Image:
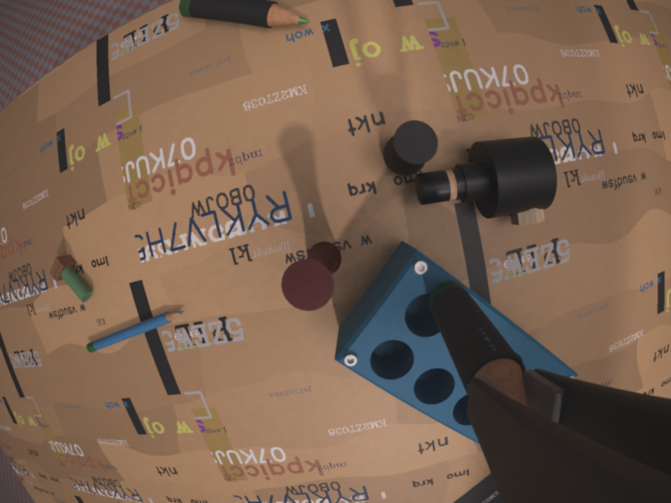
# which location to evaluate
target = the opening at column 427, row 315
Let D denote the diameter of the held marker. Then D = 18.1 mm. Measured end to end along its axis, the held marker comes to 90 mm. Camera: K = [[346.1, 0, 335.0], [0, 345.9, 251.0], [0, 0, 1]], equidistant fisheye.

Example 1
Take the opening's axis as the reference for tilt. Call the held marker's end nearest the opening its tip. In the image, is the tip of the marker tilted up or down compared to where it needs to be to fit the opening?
up

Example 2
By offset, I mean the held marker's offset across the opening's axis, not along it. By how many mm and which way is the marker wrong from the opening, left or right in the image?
8.8 mm right

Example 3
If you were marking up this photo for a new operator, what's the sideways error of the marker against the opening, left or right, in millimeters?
Right, 8.8 mm

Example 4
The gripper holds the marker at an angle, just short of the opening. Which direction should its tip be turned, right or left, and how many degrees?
Left, 2 degrees

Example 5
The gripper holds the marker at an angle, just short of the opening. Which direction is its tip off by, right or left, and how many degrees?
Right, 2 degrees

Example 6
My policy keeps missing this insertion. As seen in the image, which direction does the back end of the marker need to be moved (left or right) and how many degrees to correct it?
Right, 2 degrees

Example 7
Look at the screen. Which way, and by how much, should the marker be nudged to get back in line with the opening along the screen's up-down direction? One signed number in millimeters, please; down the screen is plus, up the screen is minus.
+7.6 mm
